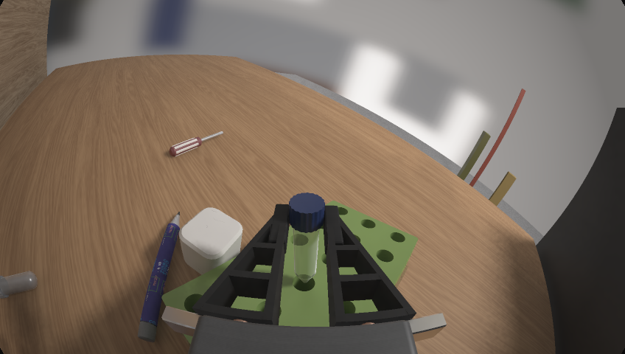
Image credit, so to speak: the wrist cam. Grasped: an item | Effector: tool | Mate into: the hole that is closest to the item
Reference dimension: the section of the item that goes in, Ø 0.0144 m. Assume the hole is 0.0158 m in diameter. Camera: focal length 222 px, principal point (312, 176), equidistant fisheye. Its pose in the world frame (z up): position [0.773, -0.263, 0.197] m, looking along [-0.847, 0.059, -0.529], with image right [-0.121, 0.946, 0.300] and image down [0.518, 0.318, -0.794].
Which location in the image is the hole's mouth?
(303, 282)
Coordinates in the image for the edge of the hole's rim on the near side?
(302, 291)
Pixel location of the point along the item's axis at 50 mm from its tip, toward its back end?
(306, 229)
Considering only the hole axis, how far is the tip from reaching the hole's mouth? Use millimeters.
1.4 mm
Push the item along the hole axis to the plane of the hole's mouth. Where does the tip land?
(304, 282)
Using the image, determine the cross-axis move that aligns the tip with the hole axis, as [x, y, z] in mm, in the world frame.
[0.6, -0.7, -0.1]
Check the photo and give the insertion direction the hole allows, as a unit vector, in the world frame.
[0.14, 0.22, -0.97]
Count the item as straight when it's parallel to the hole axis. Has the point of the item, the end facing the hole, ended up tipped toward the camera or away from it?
Away from it
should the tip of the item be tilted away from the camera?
no
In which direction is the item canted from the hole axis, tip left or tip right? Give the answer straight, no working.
Right
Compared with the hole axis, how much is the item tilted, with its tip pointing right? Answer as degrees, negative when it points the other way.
+3
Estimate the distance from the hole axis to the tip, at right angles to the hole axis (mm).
1.0 mm
